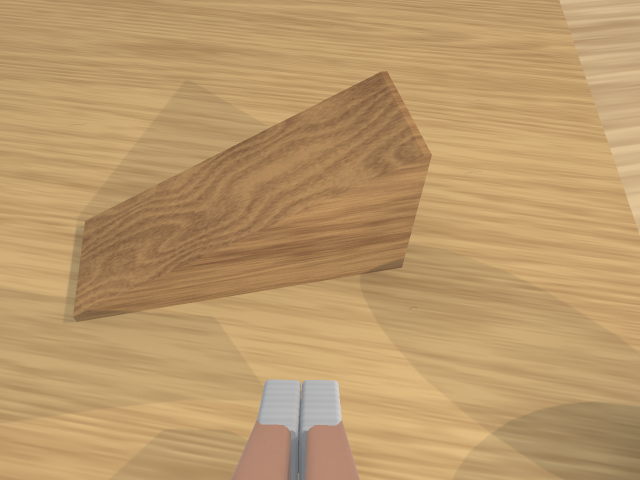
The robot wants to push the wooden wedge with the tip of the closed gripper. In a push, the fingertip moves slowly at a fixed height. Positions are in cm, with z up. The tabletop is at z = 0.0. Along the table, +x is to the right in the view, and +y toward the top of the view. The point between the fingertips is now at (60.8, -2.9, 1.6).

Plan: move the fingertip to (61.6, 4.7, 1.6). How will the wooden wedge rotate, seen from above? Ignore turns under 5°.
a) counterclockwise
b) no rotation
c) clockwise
a

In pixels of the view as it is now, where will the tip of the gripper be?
(330, 178)

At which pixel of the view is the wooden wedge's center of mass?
(282, 207)
